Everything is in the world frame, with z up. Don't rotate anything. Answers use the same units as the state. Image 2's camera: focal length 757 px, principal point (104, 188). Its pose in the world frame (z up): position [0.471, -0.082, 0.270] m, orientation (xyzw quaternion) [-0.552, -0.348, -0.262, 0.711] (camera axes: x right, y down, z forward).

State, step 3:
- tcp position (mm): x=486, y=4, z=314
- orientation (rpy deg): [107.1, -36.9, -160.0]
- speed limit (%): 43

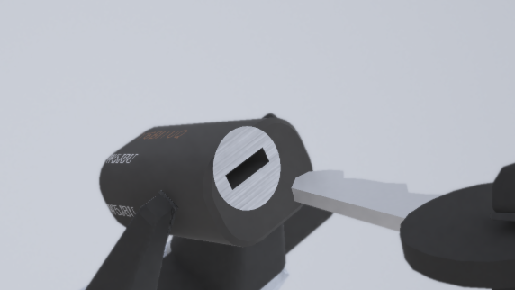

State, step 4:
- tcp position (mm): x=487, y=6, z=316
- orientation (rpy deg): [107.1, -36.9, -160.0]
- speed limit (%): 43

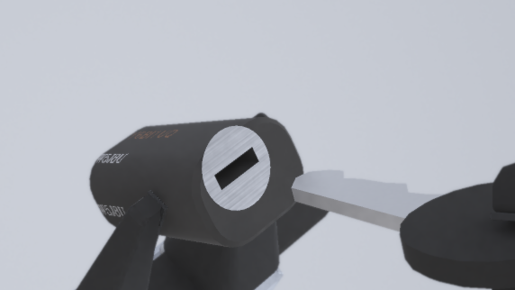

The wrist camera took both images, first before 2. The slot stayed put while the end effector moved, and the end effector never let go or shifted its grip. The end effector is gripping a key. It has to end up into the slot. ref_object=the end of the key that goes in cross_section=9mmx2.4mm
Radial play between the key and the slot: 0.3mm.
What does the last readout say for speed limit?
43%
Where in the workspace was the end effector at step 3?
x=486, y=4, z=314
